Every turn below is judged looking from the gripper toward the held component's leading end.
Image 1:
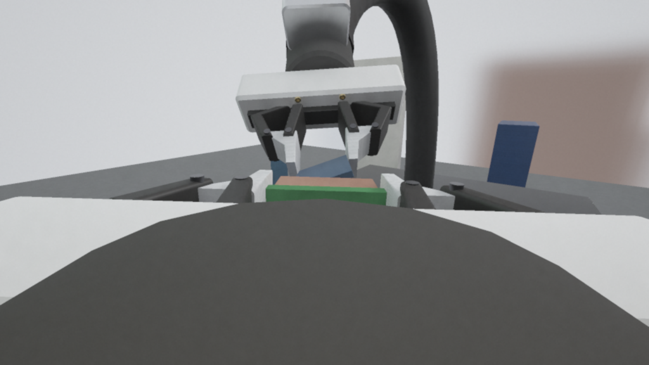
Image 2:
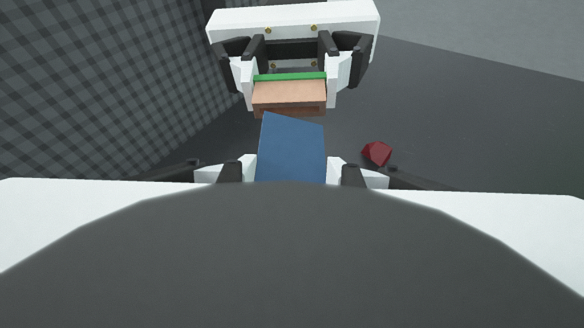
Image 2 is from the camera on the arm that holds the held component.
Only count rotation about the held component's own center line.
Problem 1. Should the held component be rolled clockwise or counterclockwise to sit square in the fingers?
Counterclockwise
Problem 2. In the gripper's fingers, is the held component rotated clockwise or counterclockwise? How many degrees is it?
16.2 degrees clockwise
